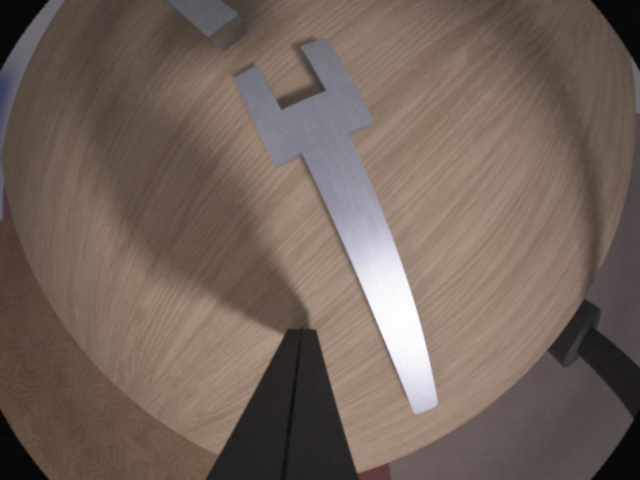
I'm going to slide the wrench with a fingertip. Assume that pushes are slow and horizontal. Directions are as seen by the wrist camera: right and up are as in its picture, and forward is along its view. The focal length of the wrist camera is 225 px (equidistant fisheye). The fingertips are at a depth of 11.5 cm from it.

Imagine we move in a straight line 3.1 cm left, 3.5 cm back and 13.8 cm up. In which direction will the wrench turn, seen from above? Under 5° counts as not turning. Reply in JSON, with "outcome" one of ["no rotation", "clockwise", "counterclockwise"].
{"outcome": "no rotation"}
